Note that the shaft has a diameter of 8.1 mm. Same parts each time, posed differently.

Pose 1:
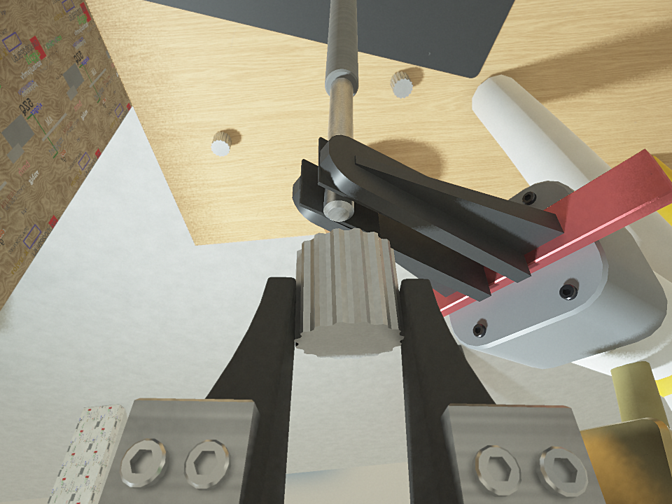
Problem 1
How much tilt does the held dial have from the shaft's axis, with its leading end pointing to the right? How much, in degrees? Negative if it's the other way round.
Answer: -3.1
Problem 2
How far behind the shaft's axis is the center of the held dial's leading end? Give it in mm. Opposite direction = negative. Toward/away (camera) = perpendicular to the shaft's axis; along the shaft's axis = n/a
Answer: 0.9
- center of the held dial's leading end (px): [344, 256]
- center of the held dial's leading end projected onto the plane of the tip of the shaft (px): [345, 217]

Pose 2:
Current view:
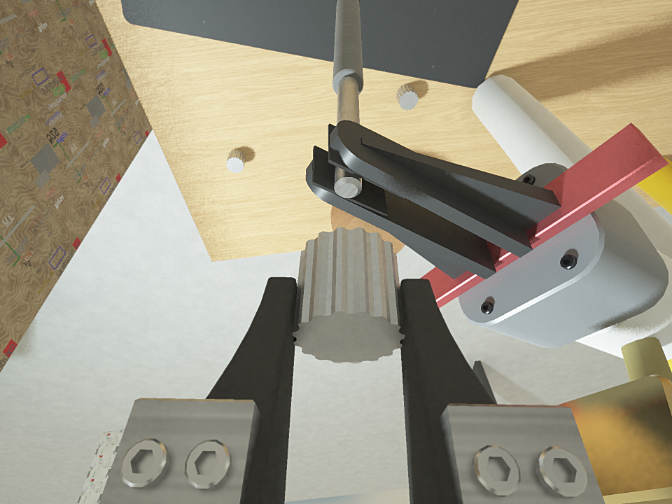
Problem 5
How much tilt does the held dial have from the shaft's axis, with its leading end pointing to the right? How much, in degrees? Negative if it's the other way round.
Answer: 0.0
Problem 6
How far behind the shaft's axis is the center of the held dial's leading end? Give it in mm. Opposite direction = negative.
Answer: 0.0
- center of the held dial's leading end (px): [348, 259]
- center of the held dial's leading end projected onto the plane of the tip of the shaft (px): [348, 190]

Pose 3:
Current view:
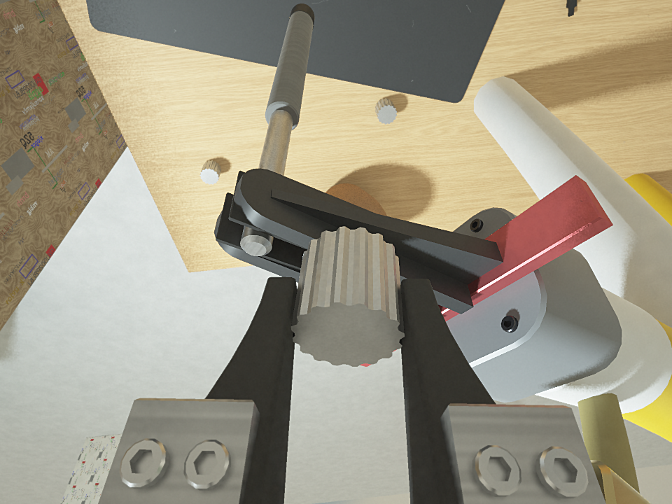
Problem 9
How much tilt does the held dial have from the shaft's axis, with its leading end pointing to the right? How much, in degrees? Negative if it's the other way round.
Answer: 3.0
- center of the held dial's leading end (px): [350, 262]
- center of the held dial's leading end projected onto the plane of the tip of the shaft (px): [350, 250]

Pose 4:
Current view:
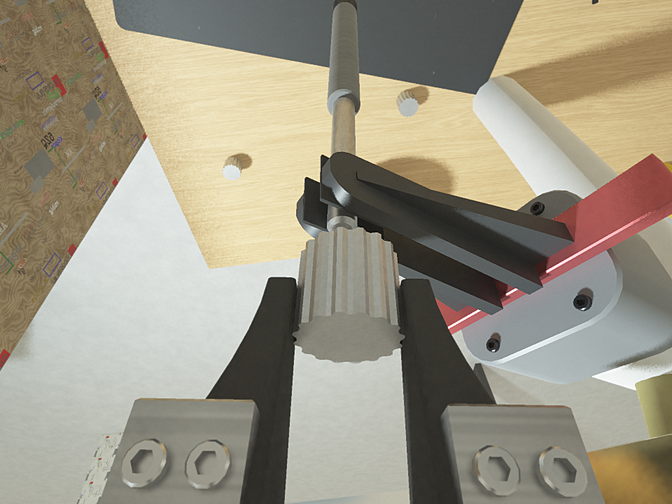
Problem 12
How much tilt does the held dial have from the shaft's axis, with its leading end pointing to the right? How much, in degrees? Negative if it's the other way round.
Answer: 0.2
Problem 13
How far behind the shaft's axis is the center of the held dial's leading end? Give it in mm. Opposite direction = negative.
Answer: 0.2
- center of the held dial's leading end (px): [348, 259]
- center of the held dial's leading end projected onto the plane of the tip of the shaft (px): [348, 230]

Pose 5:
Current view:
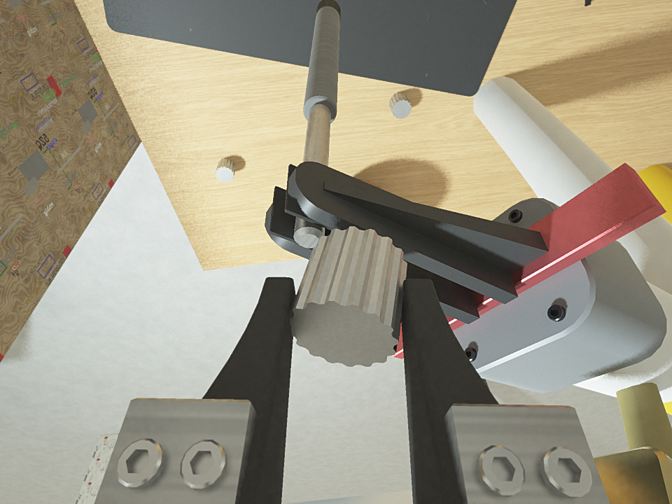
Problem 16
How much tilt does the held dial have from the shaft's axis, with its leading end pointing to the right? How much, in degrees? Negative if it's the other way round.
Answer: 11.1
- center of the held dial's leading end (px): [358, 262]
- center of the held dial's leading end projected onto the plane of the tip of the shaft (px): [358, 242]

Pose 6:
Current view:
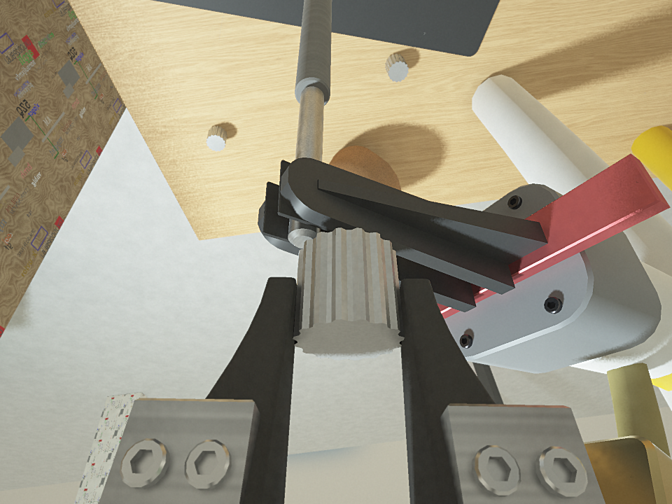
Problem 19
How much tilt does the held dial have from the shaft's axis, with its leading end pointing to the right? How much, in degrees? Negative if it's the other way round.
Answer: 0.0
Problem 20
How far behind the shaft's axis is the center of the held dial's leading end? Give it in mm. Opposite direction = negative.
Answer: -0.6
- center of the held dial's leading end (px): [347, 257]
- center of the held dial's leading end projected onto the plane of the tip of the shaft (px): [346, 241]

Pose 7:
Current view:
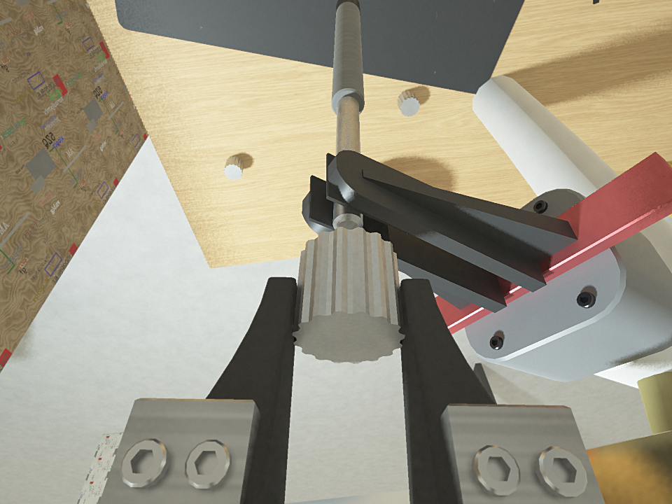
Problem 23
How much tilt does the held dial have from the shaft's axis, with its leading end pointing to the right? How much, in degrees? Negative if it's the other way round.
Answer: 0.0
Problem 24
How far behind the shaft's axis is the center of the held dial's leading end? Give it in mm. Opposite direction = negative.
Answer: 0.0
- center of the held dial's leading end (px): [348, 259]
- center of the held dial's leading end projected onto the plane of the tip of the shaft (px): [348, 227]

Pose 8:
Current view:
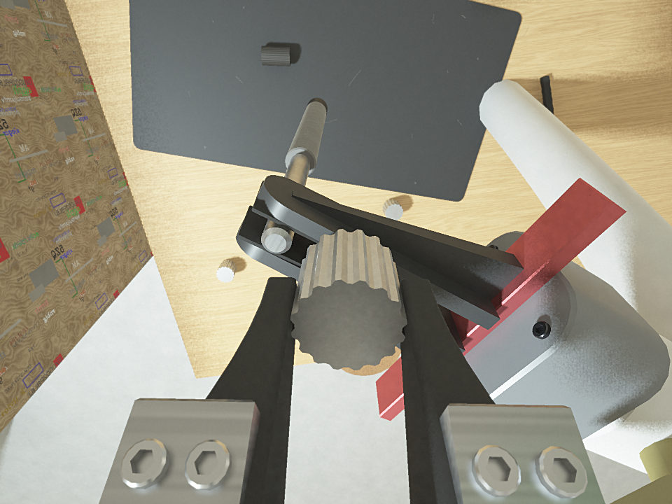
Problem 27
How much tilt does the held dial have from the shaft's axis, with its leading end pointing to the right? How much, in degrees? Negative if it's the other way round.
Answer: 0.6
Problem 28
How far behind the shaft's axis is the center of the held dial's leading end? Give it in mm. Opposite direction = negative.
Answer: 1.0
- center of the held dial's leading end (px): [348, 271]
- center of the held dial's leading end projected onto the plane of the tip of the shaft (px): [348, 257]
